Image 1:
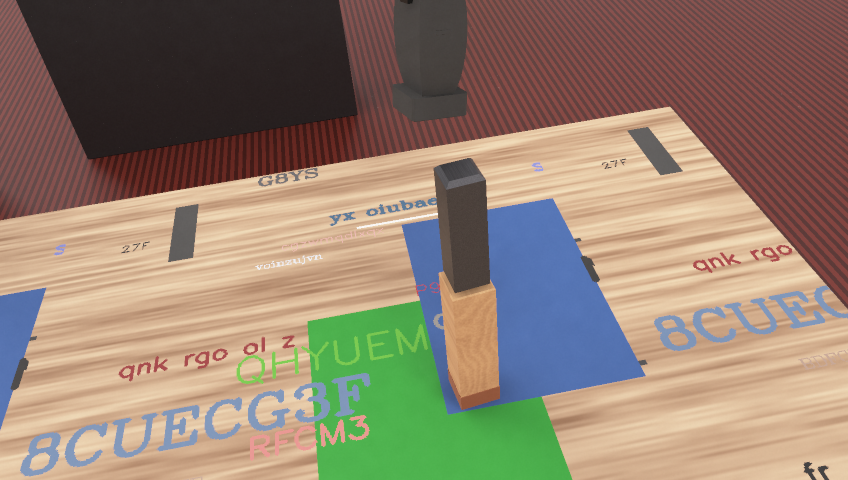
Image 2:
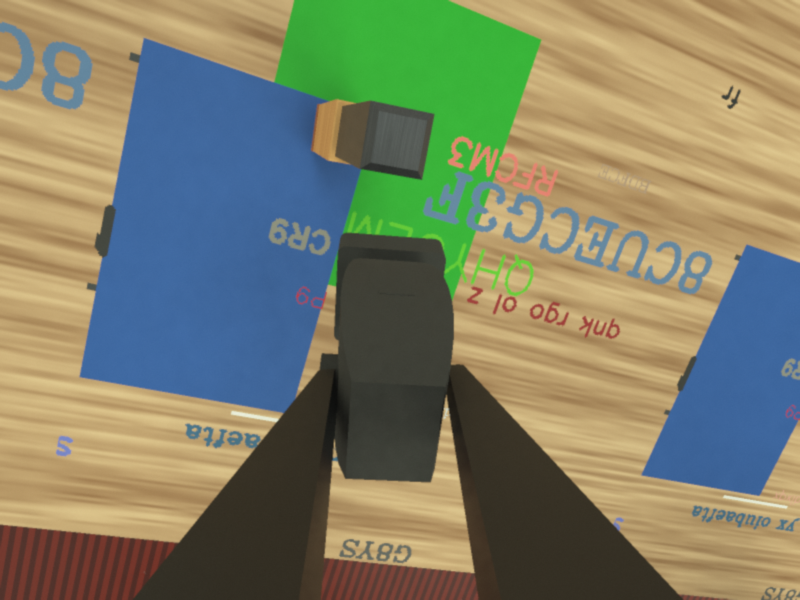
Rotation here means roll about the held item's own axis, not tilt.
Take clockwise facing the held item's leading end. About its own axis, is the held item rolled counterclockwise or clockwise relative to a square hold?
counterclockwise
